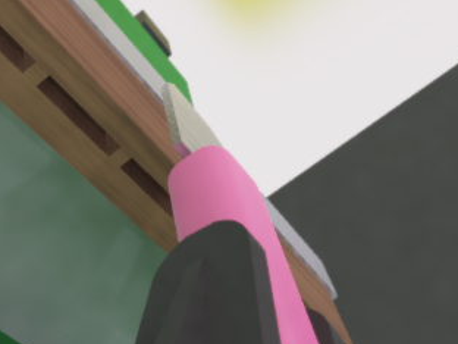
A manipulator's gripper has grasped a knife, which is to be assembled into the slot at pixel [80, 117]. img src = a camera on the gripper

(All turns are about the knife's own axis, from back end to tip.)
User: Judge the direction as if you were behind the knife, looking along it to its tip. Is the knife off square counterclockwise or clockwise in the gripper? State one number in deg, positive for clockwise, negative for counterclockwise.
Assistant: 0

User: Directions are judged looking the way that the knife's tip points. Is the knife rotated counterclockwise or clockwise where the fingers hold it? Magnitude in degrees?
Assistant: 0°

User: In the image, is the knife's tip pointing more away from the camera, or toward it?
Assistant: Away
